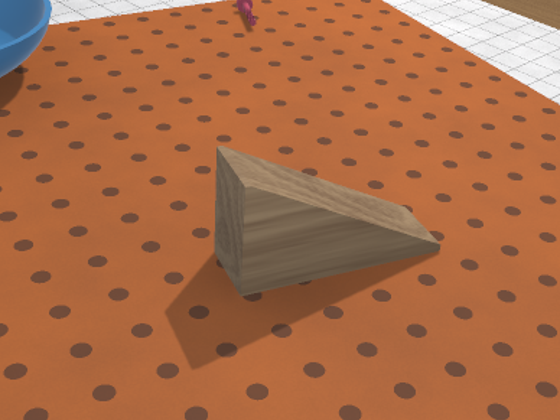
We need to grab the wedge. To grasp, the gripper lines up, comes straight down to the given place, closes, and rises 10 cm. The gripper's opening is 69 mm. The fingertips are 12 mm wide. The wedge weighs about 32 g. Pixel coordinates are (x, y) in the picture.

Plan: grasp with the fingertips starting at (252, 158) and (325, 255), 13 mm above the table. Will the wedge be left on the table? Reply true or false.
false
